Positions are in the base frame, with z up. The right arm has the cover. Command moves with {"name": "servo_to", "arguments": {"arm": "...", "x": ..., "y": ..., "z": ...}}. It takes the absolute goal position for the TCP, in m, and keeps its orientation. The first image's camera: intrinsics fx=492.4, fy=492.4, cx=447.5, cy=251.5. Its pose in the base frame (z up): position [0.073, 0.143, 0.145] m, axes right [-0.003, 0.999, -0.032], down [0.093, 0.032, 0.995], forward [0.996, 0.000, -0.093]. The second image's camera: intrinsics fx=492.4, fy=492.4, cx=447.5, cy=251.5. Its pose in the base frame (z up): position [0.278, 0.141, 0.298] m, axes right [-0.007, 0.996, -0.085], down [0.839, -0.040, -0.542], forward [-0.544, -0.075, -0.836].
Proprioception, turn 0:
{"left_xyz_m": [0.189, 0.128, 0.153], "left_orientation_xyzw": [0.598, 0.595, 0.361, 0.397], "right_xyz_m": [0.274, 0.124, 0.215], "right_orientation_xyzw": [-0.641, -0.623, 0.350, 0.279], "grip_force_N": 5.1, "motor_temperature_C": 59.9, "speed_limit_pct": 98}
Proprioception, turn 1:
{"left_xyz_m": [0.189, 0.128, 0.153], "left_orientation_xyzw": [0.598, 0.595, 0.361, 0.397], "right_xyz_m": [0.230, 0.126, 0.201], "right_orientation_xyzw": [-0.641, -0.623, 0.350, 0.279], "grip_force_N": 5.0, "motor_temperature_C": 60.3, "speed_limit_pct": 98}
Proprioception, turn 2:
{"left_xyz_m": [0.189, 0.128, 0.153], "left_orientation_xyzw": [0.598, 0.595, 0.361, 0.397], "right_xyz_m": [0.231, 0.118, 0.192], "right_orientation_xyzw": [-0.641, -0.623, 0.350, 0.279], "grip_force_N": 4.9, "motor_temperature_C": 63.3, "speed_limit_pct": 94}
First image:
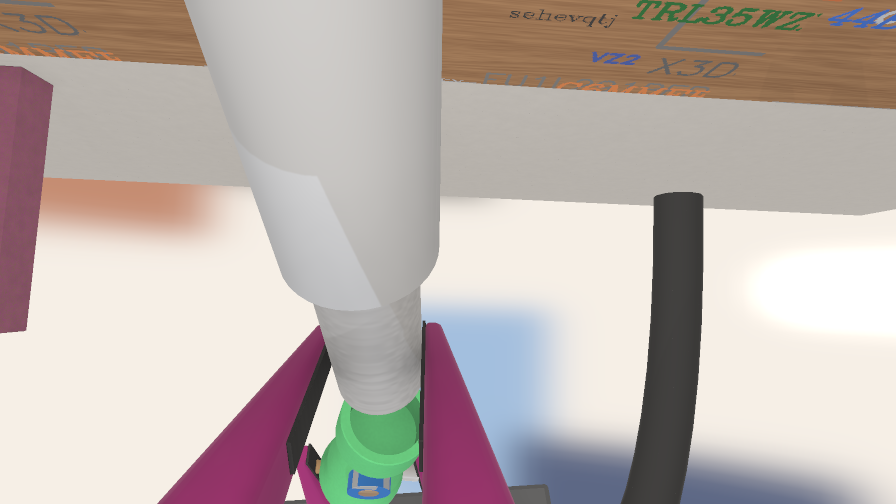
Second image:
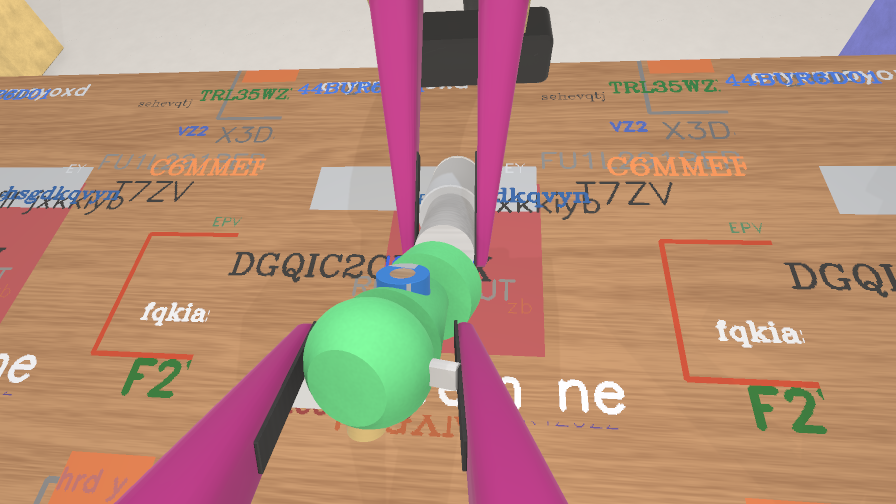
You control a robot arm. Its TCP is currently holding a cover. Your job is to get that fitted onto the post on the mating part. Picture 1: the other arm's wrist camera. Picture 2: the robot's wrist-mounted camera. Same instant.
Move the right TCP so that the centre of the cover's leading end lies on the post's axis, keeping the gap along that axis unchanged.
{"name": "servo_to", "arguments": {"arm": "right", "x": 0.231, "y": 0.118, "z": 0.192}}

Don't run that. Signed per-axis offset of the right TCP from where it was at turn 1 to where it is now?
[0.001, -0.008, -0.009]

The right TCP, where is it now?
[0.231, 0.118, 0.192]
